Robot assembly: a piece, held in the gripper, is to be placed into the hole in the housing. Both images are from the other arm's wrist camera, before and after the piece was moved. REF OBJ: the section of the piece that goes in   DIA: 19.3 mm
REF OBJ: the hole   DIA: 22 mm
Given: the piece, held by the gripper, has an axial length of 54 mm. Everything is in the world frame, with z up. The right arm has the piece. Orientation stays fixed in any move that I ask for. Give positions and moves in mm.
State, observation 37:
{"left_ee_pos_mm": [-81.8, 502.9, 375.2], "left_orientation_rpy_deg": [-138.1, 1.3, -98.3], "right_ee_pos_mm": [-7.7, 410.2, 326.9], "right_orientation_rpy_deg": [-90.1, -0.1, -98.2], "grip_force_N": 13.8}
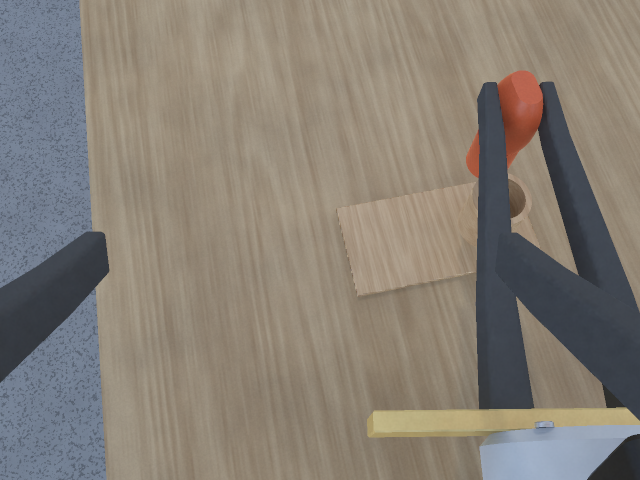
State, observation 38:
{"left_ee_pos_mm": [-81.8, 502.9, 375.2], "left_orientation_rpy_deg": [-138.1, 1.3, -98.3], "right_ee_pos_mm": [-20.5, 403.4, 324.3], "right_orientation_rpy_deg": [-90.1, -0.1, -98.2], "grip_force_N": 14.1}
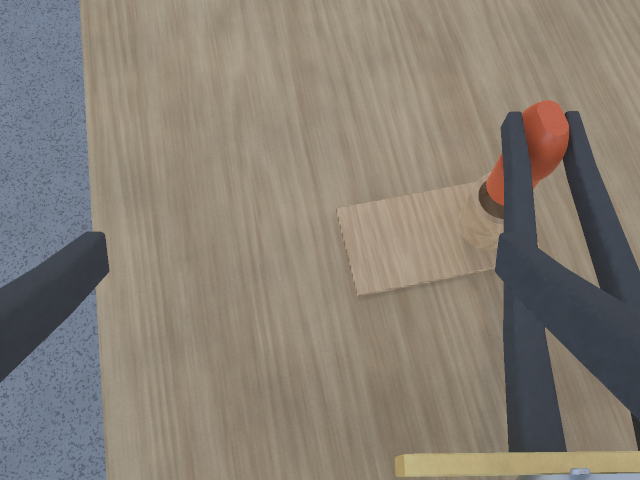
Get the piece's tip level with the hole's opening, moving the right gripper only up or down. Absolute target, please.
[-20.5, 403.4, 316.2]

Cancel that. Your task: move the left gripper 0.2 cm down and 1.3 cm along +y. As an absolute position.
[-81.8, 515.9, 373.2]
